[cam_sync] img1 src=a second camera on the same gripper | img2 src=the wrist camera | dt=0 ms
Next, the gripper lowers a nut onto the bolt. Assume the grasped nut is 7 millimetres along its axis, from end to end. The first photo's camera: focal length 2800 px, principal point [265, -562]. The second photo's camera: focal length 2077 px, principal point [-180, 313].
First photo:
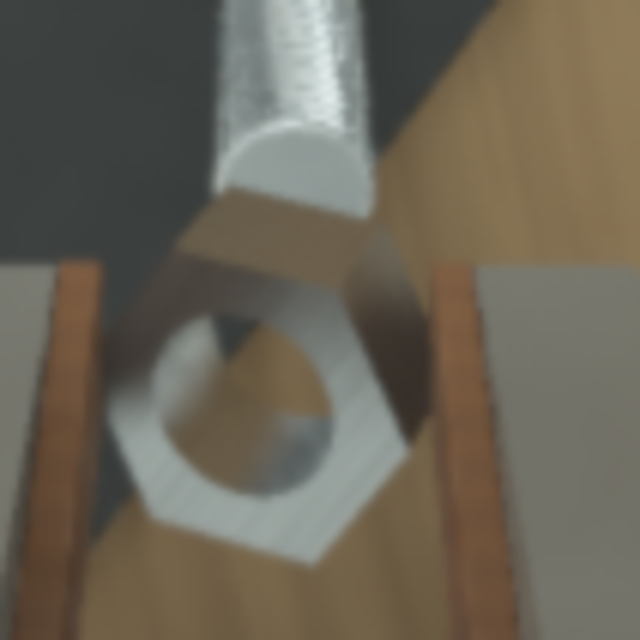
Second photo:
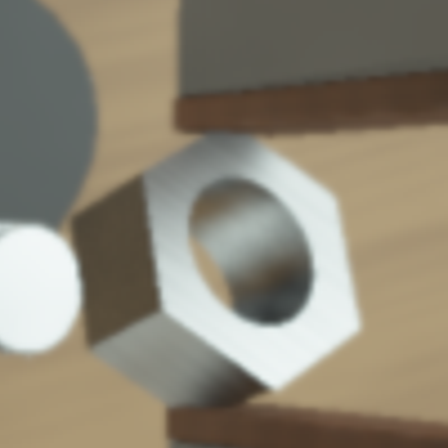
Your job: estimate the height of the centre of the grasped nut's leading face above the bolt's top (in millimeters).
13.1

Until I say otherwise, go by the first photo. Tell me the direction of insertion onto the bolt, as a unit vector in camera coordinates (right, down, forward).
[0.00, -0.20, 0.98]

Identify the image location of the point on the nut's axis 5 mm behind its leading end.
[257, 385]

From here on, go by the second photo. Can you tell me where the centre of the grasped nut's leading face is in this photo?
[171, 295]

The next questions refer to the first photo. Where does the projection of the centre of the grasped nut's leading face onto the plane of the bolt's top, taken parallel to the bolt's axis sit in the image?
[294, 195]

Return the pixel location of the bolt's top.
[293, 196]

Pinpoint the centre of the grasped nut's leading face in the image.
[297, 331]

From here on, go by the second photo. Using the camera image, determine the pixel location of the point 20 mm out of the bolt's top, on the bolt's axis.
[257, 297]

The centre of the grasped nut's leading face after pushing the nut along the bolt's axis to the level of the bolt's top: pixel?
[30, 290]

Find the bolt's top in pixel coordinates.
[30, 289]

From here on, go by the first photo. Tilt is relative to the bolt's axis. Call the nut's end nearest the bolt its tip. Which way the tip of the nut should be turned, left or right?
It should be turned to the left.

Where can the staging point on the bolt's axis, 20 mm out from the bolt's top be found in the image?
[298, 415]

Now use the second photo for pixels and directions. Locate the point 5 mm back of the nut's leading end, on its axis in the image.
[230, 263]
